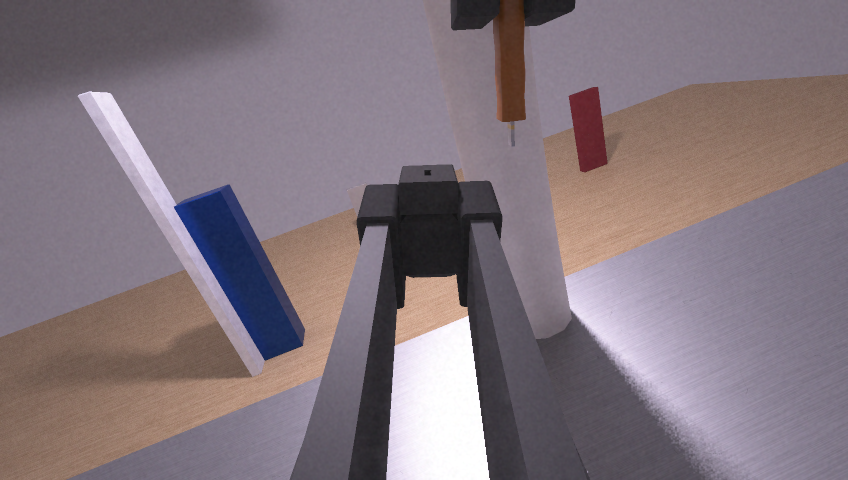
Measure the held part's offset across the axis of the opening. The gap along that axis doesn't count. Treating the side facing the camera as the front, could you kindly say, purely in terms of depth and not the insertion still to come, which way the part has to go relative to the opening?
Toward the front
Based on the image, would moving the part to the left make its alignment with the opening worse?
No
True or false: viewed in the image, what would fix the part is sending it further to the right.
False
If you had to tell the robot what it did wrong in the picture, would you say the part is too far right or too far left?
I'd say it's too far right.
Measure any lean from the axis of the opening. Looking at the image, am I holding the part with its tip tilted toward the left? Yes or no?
No
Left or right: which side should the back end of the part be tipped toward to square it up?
Right
